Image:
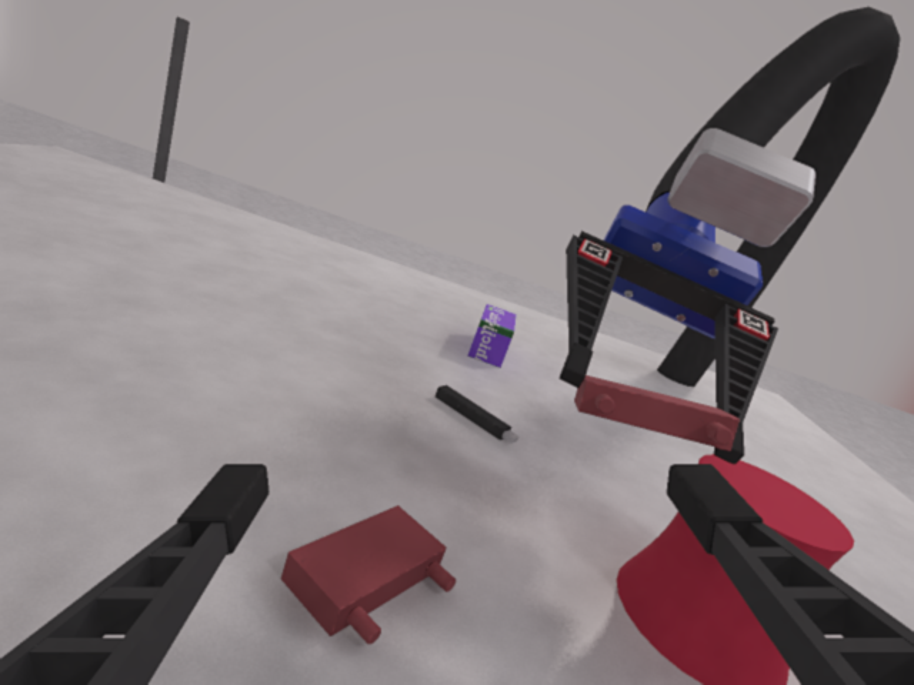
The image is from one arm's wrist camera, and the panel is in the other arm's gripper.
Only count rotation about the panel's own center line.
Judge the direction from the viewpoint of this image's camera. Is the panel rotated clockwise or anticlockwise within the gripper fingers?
anticlockwise
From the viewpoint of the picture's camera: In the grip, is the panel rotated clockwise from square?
no
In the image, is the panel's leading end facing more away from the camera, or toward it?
toward
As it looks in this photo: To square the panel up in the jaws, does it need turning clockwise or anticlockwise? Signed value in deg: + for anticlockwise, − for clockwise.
-12
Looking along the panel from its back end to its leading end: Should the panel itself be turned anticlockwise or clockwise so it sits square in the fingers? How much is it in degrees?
anticlockwise, 12°
